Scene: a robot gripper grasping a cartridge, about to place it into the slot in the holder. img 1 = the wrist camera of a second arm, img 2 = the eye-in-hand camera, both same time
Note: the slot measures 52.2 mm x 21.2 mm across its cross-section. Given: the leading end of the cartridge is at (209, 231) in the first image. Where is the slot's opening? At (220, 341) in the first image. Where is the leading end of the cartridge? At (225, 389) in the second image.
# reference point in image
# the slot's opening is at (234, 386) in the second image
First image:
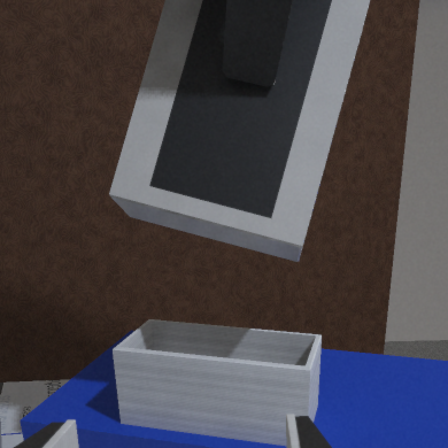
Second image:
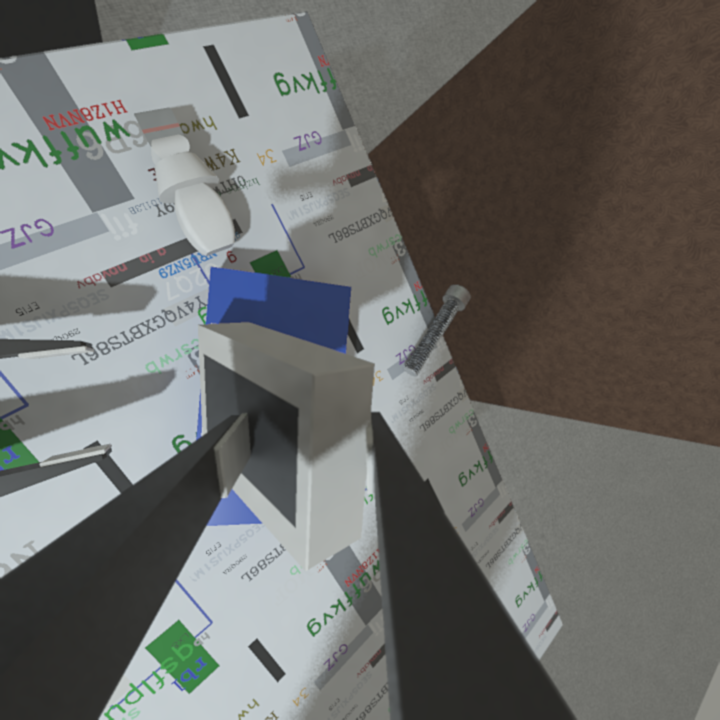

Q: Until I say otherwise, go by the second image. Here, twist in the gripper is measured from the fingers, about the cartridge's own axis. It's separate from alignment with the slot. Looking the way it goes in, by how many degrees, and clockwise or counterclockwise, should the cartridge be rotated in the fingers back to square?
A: It should be rotated 7° counterclockwise back to square.
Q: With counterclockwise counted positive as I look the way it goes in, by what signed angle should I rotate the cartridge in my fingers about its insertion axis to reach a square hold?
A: 7°
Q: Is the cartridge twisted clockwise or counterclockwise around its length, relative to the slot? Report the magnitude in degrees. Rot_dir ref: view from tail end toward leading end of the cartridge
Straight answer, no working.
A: counterclockwise, 8 degrees
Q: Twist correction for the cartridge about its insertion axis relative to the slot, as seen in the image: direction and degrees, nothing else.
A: clockwise 8°
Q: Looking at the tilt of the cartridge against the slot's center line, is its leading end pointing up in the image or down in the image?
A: up
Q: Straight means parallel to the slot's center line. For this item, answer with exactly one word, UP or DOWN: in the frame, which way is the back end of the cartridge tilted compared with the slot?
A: DOWN
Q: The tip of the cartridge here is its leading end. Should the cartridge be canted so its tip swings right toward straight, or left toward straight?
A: Right
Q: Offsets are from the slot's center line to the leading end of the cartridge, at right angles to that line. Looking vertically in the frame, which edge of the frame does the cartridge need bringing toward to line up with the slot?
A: The bottom edge
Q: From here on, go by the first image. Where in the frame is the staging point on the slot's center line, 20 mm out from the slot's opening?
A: (218, 273)
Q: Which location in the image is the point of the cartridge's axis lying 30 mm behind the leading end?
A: (239, 122)
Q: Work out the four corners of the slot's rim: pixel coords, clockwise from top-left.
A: (119, 346), (151, 320), (316, 335), (305, 366)
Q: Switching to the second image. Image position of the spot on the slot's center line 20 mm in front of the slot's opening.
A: (231, 391)
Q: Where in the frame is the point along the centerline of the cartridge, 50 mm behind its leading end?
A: (299, 439)
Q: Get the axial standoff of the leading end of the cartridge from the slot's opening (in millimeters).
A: 31.6 mm
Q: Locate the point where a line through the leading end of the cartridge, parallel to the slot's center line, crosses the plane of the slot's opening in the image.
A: (231, 381)
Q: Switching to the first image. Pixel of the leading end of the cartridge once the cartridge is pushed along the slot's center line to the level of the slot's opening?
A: (212, 342)
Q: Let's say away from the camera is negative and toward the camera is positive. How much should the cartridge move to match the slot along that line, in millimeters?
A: -0.8 mm
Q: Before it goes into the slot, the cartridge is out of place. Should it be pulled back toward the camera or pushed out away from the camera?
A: Pushed out
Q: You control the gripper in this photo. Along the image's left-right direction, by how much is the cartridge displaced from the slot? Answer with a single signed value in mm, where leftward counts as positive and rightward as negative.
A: +2.3 mm
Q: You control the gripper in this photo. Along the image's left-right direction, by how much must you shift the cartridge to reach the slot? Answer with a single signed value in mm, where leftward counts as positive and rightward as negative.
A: -2.3 mm
